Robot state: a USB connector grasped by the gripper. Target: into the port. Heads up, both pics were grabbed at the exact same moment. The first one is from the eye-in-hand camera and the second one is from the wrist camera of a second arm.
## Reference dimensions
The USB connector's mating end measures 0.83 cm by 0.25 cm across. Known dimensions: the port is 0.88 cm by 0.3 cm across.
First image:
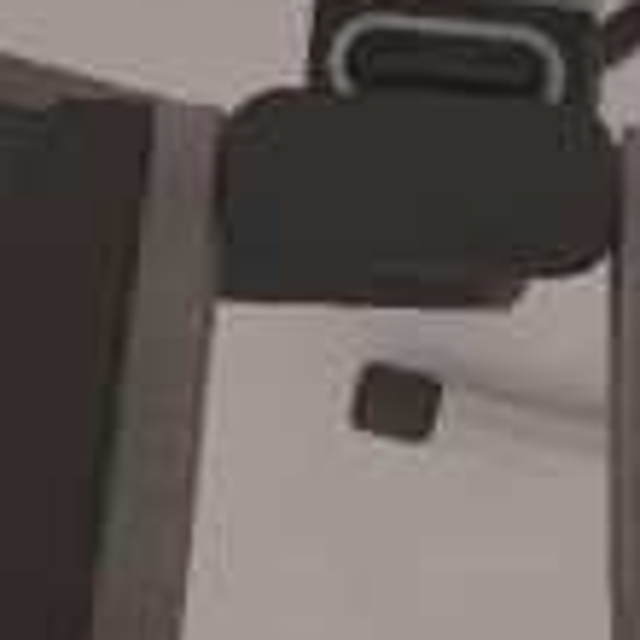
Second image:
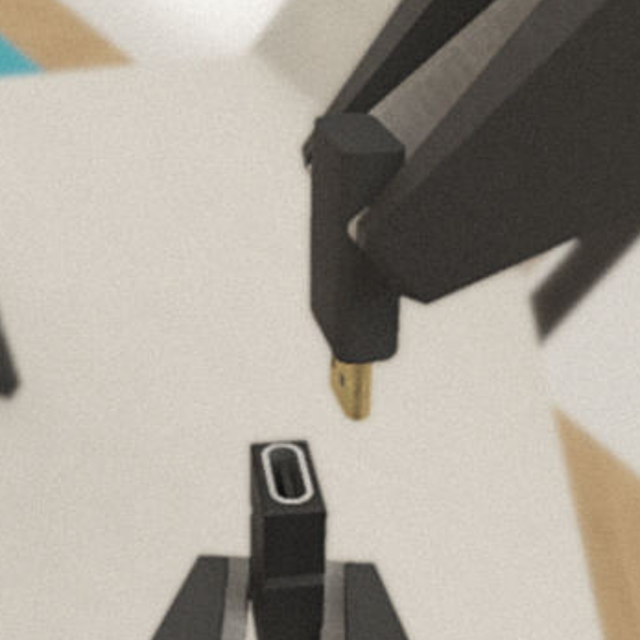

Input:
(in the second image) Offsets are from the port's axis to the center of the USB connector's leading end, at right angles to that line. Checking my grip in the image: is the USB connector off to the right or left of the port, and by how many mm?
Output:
Right, 6 mm

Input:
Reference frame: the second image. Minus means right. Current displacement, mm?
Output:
-6 mm

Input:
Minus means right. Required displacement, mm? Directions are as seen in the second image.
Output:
6 mm

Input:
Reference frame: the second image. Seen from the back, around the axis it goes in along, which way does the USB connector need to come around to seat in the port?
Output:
Clockwise

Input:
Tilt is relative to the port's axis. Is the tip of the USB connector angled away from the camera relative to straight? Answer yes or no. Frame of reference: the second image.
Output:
no

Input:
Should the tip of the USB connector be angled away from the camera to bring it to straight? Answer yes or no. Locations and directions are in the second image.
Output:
yes

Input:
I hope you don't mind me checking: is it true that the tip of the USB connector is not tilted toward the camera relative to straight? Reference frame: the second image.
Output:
No

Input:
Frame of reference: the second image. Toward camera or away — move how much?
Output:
1 mm toward the camera.
